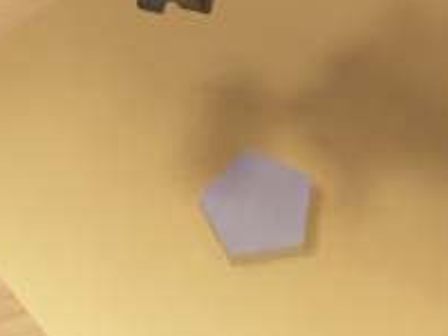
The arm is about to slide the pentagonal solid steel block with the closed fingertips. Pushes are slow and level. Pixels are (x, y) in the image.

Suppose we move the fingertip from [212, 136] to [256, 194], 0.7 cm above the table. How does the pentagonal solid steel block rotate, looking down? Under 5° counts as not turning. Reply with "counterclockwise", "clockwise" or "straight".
clockwise
